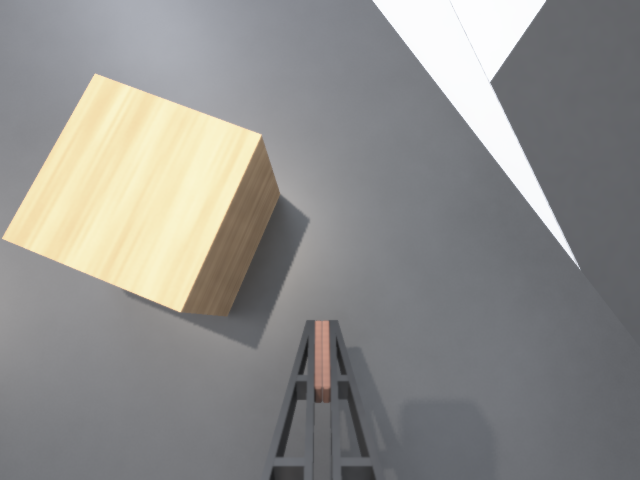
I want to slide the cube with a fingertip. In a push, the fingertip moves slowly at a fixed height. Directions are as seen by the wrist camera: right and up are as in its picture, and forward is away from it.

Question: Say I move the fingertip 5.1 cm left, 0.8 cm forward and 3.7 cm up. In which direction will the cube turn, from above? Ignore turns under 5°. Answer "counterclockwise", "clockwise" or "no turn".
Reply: no turn

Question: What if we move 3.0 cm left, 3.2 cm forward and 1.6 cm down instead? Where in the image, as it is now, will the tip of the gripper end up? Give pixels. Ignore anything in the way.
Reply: (249, 349)

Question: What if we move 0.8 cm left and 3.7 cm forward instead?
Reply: (302, 309)

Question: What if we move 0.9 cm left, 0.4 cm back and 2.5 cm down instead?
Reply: (296, 406)

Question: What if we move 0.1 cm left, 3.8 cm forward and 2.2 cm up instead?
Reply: (318, 258)

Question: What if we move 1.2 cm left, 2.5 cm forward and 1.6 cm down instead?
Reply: (291, 355)

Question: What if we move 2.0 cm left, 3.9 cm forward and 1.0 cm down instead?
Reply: (274, 331)

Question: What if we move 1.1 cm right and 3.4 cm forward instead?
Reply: (348, 310)
